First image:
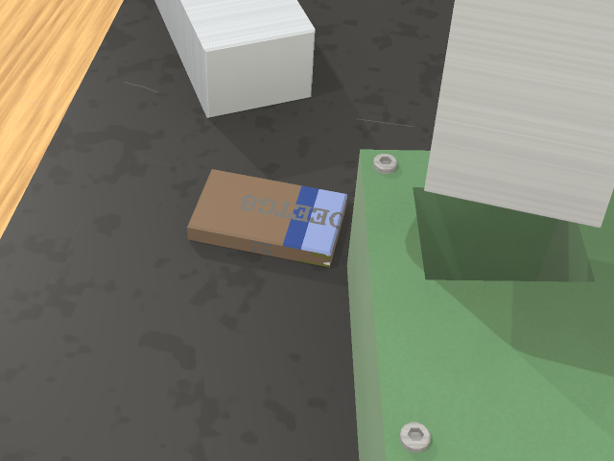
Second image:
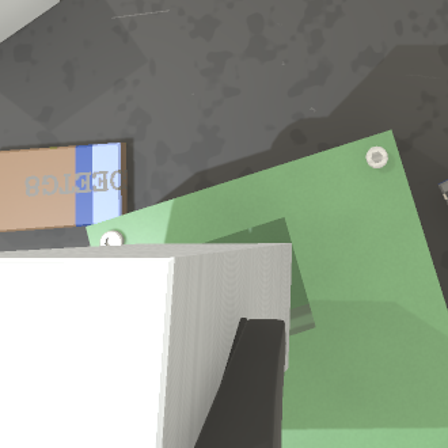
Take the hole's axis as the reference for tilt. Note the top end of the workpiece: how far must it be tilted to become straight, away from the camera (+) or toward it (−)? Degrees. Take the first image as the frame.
-5°
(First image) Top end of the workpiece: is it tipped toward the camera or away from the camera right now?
away
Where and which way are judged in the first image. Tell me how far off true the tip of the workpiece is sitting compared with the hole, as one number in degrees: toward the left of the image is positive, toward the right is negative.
-2°
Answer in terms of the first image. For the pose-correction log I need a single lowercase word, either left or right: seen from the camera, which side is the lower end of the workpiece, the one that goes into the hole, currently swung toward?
right
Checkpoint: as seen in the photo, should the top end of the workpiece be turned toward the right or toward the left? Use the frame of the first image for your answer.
right
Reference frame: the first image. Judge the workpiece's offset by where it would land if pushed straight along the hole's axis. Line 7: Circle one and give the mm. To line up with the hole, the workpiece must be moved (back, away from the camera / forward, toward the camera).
Forward, toward the camera, 1.0 mm
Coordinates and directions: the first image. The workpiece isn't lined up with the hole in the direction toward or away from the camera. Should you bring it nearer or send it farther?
Nearer
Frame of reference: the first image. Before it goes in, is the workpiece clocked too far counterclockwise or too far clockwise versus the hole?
clockwise
